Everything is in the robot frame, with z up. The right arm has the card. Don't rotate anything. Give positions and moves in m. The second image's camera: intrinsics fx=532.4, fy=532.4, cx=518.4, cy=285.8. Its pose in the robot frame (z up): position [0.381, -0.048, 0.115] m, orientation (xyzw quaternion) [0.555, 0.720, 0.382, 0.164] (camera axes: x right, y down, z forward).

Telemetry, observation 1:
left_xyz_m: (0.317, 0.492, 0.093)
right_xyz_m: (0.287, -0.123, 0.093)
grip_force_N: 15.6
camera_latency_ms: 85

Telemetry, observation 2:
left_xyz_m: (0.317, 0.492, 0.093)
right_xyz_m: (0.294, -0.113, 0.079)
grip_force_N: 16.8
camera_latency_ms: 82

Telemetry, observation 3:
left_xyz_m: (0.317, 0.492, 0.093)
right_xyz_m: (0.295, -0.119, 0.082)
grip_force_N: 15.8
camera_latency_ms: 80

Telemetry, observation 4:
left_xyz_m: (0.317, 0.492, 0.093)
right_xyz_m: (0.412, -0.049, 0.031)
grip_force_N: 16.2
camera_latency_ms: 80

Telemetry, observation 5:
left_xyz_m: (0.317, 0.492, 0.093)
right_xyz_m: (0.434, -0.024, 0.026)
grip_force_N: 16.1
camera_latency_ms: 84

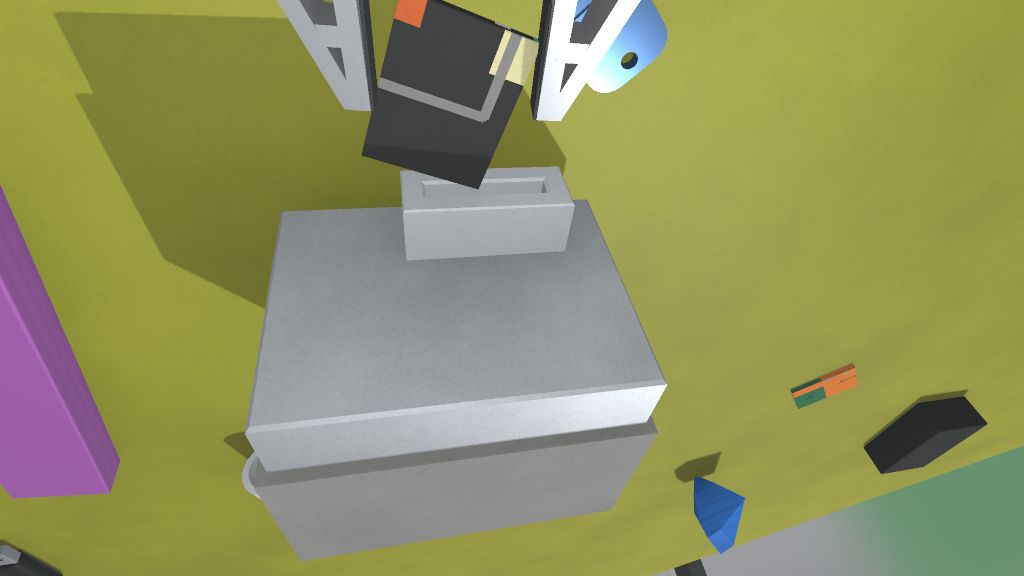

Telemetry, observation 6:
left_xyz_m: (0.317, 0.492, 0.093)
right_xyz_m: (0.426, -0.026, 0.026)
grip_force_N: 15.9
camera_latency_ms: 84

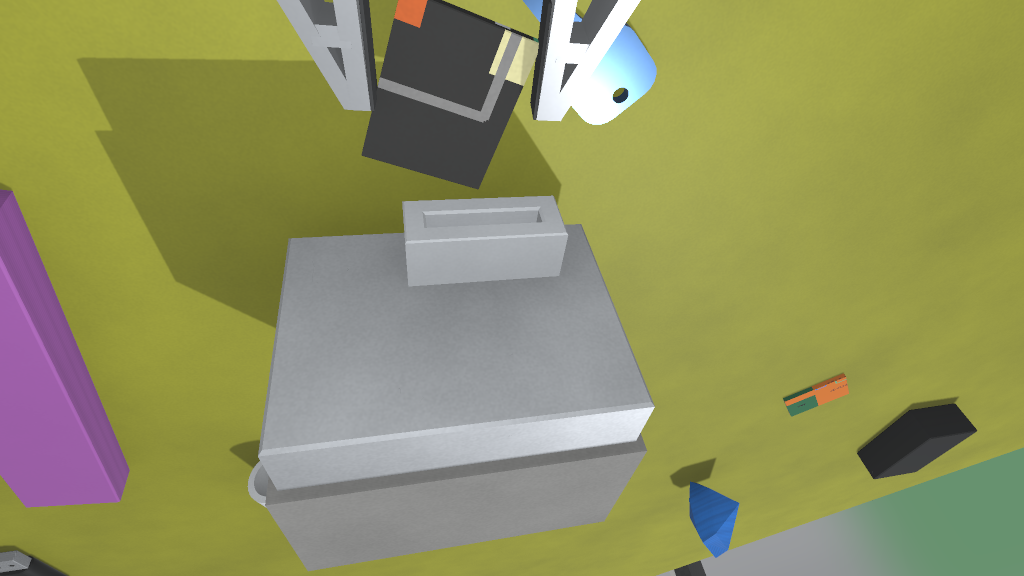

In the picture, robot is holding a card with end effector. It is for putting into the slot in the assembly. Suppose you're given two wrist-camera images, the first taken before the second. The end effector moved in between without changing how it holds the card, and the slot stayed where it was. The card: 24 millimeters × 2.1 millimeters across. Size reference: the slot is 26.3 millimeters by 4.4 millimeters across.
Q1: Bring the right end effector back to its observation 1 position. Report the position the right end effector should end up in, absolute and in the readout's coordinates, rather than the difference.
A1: (0.287, -0.123, 0.093)
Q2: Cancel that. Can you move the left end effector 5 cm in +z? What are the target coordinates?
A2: (0.317, 0.492, 0.143)
